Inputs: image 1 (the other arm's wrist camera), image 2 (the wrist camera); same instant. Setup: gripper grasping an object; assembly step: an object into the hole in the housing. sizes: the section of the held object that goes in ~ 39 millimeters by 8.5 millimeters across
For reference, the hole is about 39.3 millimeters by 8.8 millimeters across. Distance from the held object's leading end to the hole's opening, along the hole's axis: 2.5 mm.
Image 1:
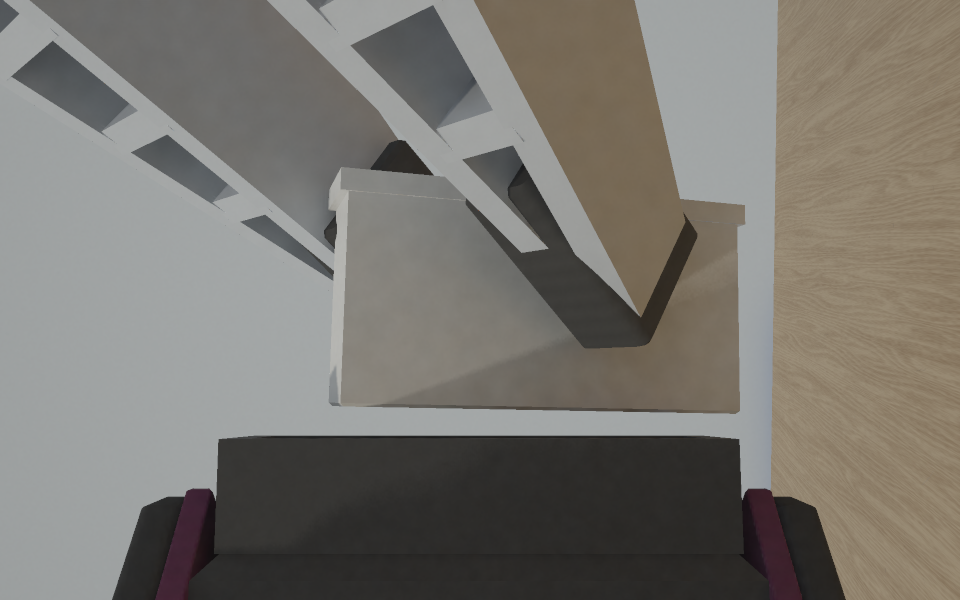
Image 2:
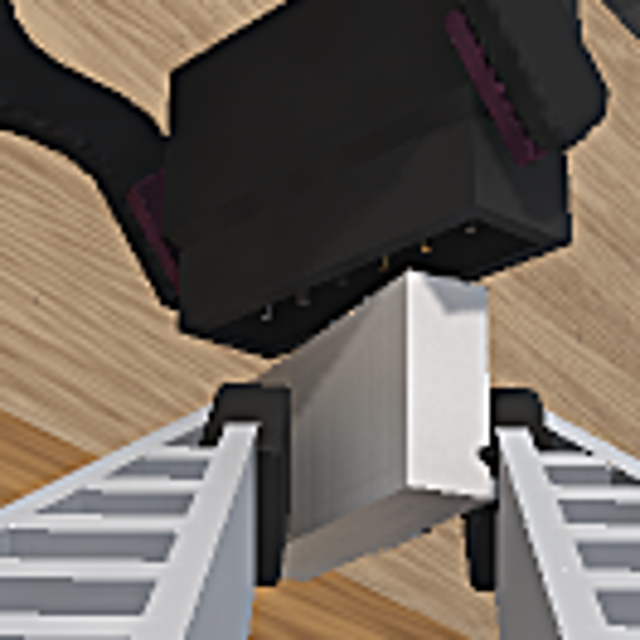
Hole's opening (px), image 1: x=478, y=437
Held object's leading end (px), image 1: x=537, y=409
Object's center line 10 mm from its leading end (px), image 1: x=538, y=306
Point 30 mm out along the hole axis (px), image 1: x=478, y=119
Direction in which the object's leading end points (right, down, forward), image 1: [-0.02, 0.99, -0.12]
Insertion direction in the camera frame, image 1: [0.00, 0.99, -0.13]
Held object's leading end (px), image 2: x=355, y=338
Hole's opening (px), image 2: x=362, y=290
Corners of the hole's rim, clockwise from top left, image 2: x=205, y=331, x=475, y=218, x=539, y=244, x=269, y=350
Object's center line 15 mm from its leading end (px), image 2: x=352, y=480
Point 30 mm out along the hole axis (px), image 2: x=363, y=591
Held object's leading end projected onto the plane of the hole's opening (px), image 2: x=355, y=316
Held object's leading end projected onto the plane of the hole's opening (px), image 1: x=537, y=435

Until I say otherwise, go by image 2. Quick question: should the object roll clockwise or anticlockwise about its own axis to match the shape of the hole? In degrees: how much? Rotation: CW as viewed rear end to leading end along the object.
16.4 deg clockwise

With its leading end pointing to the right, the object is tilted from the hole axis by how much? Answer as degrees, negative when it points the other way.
1.3

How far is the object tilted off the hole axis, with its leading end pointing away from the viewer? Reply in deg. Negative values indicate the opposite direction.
-0.4

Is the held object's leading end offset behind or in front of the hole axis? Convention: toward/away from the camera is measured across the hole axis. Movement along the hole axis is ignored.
Behind

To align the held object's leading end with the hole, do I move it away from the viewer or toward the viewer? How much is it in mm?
7.0 mm toward

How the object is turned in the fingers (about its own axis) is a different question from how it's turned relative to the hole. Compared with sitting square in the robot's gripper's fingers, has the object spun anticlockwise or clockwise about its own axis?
Clockwise

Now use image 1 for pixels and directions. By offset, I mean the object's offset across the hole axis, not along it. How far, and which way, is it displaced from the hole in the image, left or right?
5.5 mm right
